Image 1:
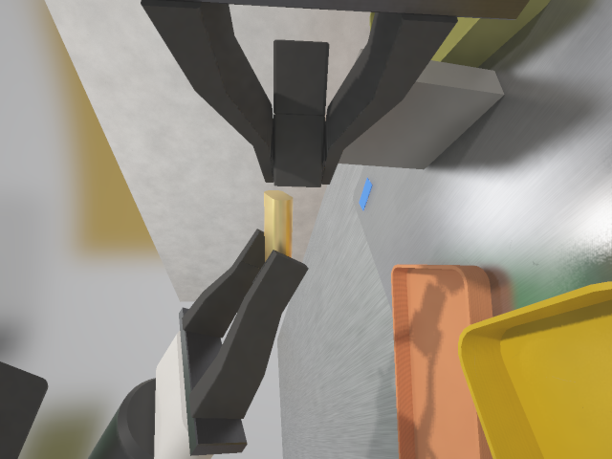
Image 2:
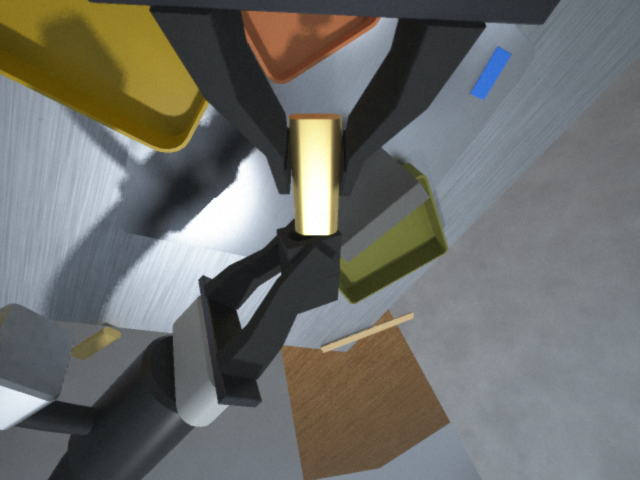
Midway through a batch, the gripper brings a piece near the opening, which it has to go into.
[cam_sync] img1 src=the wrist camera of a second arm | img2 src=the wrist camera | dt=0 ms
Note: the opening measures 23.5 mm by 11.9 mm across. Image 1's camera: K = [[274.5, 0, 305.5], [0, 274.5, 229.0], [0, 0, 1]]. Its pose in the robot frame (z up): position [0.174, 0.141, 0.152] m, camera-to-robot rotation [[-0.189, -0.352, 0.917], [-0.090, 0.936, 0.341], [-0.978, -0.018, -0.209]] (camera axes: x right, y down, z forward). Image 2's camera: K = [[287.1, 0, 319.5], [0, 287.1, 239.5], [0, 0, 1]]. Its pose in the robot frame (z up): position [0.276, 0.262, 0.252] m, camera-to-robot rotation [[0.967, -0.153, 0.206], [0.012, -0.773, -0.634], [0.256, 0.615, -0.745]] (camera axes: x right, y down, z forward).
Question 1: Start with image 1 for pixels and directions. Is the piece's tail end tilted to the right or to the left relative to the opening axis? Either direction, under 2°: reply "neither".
neither
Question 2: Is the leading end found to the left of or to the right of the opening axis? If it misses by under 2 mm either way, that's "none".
left
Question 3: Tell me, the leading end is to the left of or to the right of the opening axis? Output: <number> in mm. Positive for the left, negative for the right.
9.4
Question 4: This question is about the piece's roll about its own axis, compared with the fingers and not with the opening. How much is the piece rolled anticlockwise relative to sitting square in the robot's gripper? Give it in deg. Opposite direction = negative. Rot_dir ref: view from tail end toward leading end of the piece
0
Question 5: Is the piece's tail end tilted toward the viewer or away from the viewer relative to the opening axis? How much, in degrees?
0°
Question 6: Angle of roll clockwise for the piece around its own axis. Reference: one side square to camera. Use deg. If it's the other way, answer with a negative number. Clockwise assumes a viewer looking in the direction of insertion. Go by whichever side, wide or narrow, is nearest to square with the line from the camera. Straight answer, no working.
20
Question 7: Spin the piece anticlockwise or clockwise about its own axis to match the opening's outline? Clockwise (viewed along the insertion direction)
anticlockwise
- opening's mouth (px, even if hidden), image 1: (297, 180)
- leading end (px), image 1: (278, 194)
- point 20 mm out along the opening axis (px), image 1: (296, 219)
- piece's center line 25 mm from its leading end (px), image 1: (277, 241)
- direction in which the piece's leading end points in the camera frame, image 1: [0.04, -0.93, -0.35]
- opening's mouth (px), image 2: (308, 231)
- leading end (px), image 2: (316, 228)
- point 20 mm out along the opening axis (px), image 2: (307, 200)
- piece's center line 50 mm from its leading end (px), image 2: (315, 128)
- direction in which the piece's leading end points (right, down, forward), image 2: [0.00, 0.80, 0.59]
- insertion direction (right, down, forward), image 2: [0.00, 0.80, 0.59]
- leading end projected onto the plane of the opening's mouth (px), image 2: (316, 240)
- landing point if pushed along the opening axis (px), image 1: (278, 179)
